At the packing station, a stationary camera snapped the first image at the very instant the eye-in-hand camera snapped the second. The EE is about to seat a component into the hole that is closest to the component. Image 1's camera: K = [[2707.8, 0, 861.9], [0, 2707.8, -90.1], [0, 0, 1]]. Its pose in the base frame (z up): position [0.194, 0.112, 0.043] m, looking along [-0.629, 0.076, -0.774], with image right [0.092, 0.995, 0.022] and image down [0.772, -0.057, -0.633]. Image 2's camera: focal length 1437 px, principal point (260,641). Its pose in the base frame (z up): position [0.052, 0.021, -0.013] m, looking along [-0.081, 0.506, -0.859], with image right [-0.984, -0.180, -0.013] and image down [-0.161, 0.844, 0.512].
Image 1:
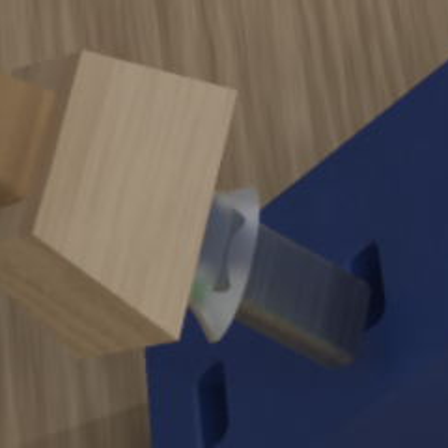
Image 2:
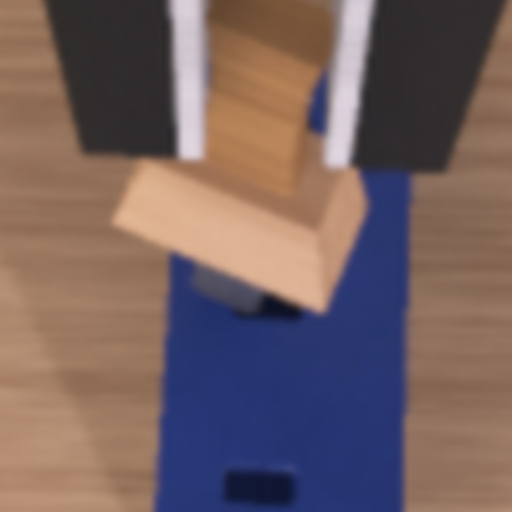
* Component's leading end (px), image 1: (349,326)
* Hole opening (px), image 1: (364,286)
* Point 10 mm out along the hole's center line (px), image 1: (287,261)
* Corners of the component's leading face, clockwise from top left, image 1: (342,290), (372,284), (356,364), (326,369)
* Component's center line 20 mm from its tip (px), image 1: (210,251)
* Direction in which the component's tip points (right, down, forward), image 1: [0.55, 0.47, 0.69]
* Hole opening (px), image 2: (268,301)
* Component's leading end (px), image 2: (228,288)
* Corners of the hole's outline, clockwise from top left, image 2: (234,283), (304,286), (303,319), (232,315)
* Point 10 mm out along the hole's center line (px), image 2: (271,265)
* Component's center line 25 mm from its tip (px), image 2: (239,221)
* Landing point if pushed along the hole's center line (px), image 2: (228,296)
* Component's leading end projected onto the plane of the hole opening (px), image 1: (368,332)

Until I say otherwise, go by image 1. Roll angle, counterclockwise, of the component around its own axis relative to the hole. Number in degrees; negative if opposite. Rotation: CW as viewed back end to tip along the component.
-19.2

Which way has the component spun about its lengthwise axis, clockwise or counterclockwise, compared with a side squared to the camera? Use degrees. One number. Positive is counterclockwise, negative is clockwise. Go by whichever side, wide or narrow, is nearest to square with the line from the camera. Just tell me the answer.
+27.5

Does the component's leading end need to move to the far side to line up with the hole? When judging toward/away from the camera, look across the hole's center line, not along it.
Yes

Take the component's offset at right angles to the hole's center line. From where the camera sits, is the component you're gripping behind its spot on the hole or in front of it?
In front

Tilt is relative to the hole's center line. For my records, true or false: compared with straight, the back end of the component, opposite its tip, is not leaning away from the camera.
True

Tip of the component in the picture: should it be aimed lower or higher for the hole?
higher

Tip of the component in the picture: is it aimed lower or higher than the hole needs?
lower

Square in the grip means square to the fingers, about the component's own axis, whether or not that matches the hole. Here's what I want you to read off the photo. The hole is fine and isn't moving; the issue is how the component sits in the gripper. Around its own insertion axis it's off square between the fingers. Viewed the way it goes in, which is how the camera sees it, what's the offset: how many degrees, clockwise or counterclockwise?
19.5 degrees clockwise
